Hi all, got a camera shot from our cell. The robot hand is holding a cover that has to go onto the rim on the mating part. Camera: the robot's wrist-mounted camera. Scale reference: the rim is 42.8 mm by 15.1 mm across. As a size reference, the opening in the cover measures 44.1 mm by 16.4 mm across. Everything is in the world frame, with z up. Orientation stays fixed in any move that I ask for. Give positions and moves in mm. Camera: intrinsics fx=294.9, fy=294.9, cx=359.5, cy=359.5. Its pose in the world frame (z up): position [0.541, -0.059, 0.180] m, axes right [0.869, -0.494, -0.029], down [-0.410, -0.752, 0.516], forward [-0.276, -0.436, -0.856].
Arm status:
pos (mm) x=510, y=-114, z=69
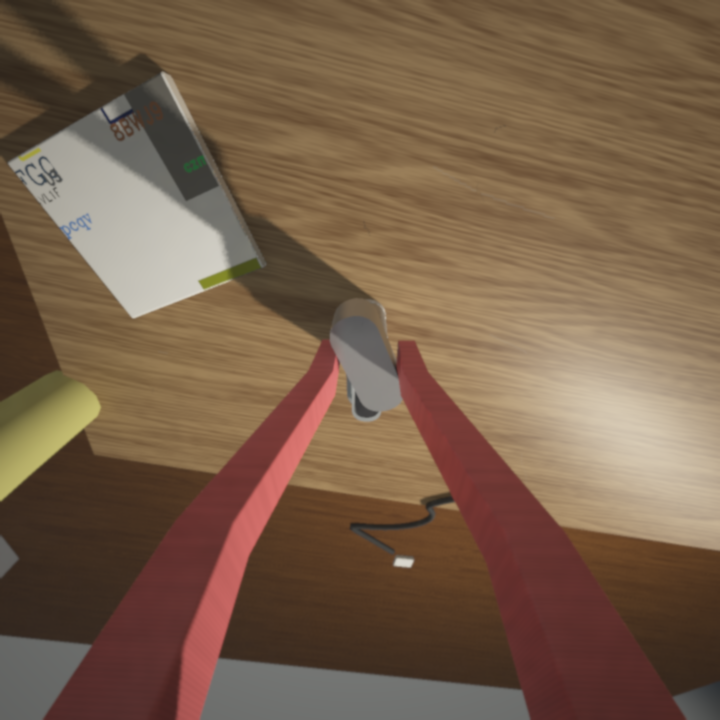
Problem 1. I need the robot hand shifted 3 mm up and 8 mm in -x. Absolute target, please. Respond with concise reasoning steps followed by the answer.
Now at x=510, y=-114, z=69
Move by x=-8, y=0, z=3
x: 510 - 8 = 502
y: -114 + 0 = -114
z: 69 + 3 = 72
So: x=502, y=-114, z=72
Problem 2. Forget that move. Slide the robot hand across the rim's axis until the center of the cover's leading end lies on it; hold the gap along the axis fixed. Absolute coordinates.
x=497, y=-136, z=69
